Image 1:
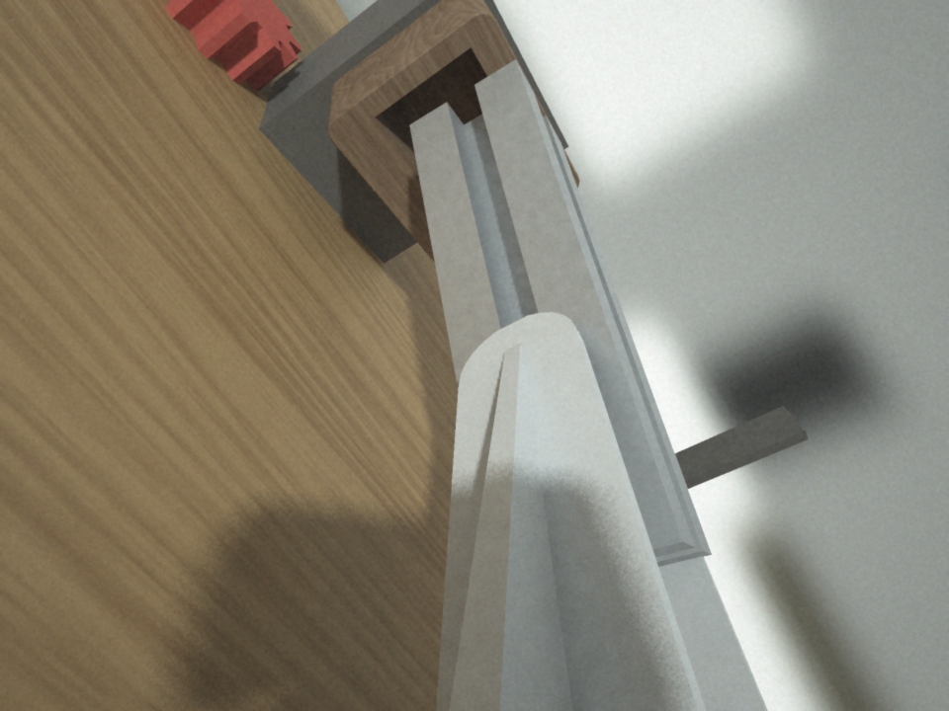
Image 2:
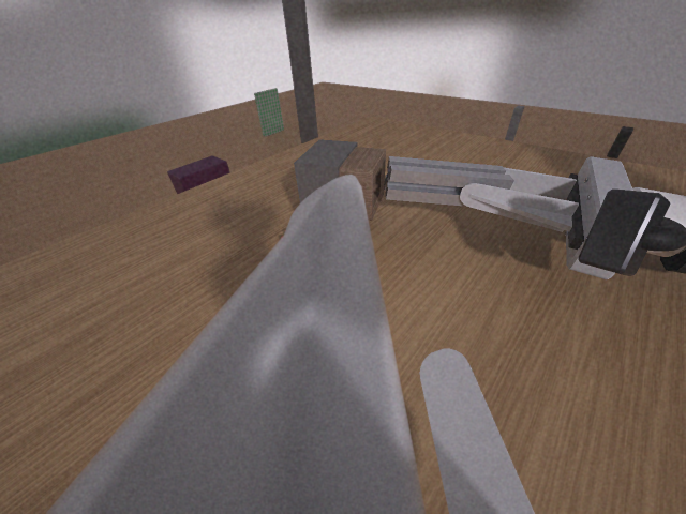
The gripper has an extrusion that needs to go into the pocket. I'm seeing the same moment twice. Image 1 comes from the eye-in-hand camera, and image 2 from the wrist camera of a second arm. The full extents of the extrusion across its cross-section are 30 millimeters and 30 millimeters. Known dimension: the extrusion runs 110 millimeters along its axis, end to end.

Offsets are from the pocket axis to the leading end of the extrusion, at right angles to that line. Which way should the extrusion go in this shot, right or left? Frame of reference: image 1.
It should go left.
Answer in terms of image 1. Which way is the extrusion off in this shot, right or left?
It's off to the right.
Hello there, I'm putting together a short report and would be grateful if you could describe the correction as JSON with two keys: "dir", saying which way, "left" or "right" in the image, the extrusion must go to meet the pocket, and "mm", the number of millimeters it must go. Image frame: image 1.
{"dir": "left", "mm": 8.7}
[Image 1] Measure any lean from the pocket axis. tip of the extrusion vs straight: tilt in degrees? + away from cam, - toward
-17°
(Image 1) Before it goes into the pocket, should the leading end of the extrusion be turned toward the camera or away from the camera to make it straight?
away
